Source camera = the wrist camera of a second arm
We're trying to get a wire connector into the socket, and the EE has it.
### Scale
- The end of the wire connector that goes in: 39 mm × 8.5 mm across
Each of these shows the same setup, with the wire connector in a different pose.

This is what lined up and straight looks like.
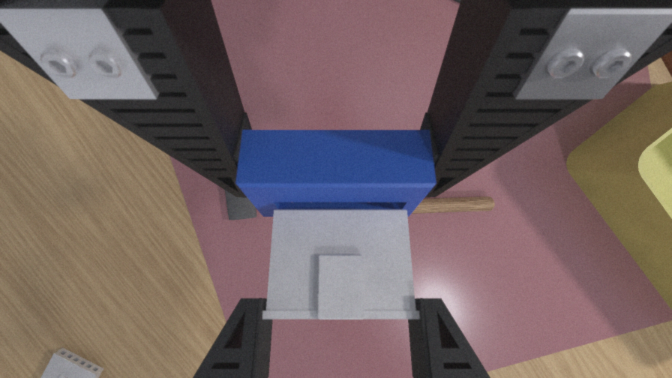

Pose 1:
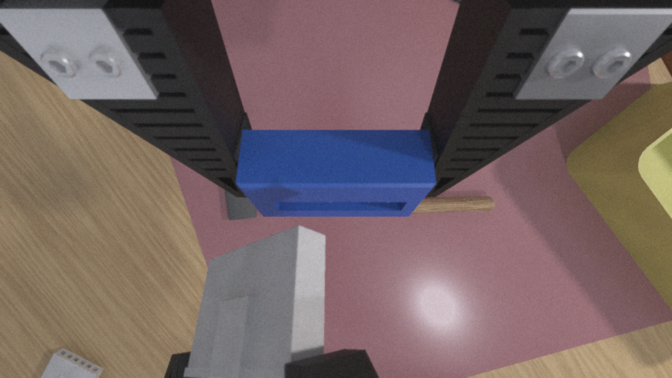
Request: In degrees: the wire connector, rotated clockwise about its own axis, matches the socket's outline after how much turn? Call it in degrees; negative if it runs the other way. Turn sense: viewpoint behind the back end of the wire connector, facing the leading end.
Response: 42
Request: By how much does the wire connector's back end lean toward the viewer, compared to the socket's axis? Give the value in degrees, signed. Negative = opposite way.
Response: 8
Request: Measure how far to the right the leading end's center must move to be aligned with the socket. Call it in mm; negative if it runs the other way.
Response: 21.9
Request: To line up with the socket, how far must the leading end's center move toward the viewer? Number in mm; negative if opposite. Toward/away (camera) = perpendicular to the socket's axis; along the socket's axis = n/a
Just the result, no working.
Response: -5.6

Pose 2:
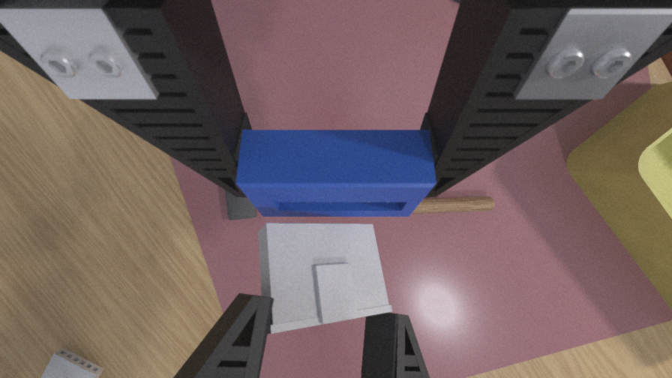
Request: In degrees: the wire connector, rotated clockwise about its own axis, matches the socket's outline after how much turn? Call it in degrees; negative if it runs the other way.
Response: -30
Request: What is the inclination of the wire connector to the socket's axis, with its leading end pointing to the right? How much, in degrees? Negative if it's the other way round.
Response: -8
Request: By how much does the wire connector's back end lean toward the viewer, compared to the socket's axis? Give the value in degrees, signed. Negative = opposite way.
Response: 1
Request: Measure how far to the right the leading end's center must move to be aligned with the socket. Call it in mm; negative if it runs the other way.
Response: 6.8
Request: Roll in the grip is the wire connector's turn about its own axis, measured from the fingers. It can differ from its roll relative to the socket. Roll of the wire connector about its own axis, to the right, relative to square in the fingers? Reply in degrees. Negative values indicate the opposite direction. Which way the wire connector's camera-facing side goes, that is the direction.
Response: -1
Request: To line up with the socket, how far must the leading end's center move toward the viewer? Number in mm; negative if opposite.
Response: 10.3

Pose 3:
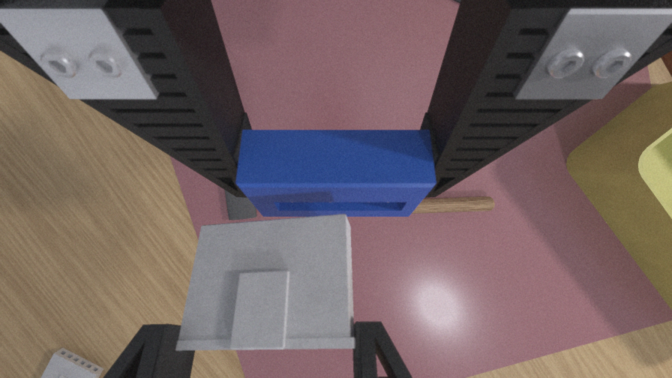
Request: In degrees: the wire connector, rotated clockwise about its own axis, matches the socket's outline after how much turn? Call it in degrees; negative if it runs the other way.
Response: 10
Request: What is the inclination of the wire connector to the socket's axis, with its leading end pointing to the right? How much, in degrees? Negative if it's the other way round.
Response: 0
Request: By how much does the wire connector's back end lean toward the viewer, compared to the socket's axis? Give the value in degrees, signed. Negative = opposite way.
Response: 6
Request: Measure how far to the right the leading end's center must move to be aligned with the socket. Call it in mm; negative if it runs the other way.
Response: 18.1
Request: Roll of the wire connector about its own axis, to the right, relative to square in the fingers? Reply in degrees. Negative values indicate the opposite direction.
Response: -10
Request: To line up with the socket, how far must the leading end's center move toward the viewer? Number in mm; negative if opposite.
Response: -7.9

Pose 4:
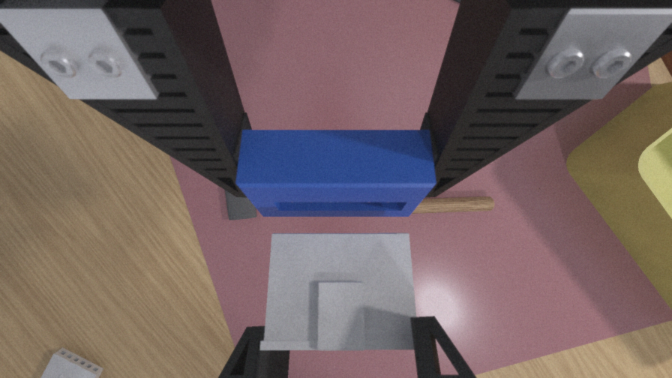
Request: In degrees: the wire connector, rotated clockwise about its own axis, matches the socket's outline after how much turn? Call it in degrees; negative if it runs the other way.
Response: 0
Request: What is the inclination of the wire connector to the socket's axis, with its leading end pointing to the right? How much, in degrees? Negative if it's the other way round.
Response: 0
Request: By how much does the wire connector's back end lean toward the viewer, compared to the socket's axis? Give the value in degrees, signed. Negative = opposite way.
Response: 0
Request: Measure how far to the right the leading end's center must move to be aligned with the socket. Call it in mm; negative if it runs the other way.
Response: 0.0
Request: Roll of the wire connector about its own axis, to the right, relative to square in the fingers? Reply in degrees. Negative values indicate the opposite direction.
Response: 20
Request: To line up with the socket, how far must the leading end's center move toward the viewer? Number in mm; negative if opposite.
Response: 0.0

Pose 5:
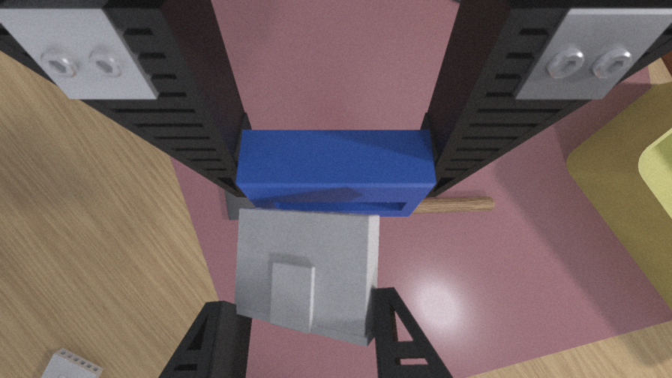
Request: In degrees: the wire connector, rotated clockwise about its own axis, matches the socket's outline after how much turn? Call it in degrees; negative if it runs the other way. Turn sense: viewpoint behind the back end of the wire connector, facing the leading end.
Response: 24
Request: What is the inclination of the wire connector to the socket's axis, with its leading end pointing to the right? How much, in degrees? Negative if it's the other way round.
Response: 2
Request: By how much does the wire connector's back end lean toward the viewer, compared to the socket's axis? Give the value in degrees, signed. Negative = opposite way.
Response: -19
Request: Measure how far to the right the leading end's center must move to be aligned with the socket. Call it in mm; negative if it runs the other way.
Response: 9.9
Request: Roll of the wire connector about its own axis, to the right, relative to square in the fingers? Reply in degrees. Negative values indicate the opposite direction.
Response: -12
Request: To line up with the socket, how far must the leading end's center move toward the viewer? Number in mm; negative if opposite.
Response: -9.7

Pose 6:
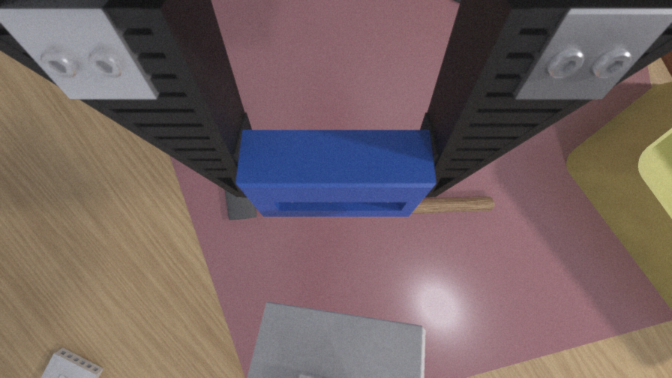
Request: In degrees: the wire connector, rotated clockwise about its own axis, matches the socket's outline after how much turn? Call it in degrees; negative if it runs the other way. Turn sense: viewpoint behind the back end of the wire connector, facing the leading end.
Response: 19
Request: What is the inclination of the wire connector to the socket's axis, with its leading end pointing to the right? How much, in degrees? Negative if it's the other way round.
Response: 9
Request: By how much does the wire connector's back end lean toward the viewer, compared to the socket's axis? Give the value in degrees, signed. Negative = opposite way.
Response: 5
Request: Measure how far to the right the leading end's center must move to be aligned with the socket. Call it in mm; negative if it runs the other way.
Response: -0.4
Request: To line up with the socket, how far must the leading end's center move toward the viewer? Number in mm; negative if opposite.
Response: -8.2

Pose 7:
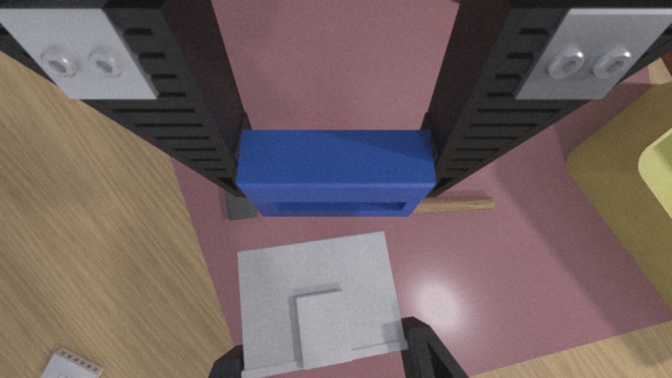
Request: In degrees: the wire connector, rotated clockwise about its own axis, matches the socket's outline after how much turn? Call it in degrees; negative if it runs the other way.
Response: -4
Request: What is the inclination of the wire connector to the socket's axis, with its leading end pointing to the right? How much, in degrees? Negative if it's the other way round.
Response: -9
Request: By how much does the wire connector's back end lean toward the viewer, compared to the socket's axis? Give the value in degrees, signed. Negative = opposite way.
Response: -5
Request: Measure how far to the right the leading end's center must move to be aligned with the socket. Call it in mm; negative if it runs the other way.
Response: 8.0
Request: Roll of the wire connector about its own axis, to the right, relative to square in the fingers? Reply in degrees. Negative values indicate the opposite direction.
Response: 4
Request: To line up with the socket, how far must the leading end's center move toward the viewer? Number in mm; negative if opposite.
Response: -5.0
